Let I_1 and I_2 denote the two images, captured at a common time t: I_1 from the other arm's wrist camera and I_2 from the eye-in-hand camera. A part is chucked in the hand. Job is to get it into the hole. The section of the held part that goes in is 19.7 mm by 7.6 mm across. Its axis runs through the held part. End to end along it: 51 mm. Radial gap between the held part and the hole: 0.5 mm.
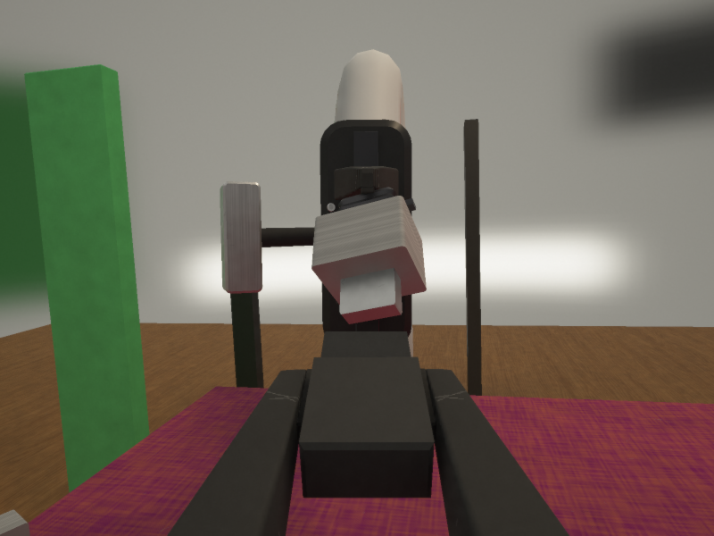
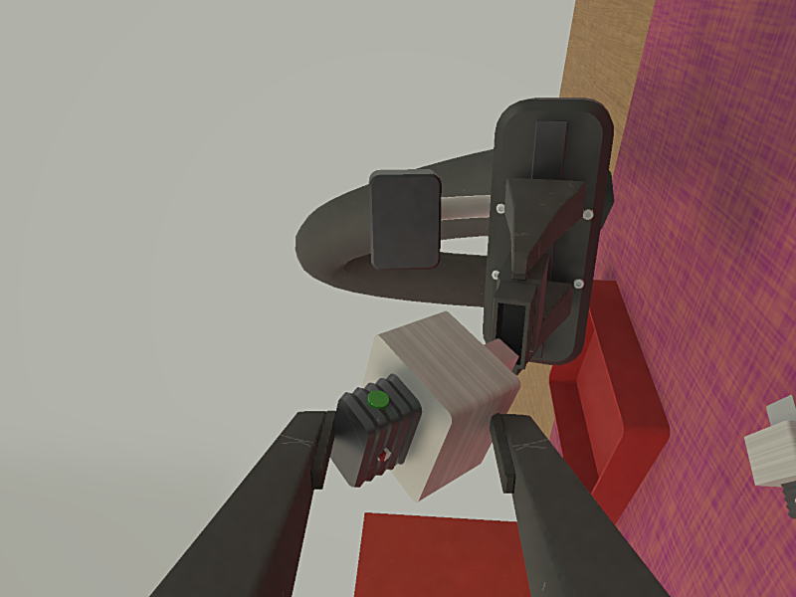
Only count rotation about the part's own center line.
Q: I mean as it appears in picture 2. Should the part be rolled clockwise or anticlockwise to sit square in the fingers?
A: Anticlockwise
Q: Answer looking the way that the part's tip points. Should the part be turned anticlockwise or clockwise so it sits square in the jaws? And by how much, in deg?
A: 20° anticlockwise
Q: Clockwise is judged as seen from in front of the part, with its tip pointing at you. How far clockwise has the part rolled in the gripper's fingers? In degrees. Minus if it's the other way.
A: -20
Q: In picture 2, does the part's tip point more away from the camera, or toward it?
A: Away
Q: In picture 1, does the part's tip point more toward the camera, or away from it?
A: Toward
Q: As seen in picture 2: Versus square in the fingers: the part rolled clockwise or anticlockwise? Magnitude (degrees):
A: 20° clockwise
